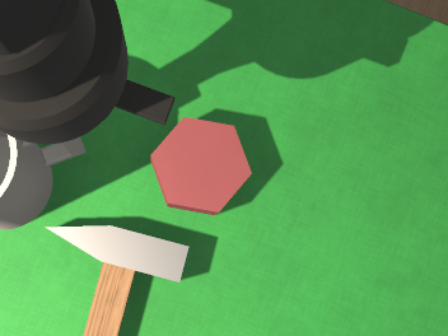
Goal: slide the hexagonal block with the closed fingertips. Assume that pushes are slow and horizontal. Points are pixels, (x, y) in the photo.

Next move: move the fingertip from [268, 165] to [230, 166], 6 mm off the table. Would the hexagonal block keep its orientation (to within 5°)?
Yes
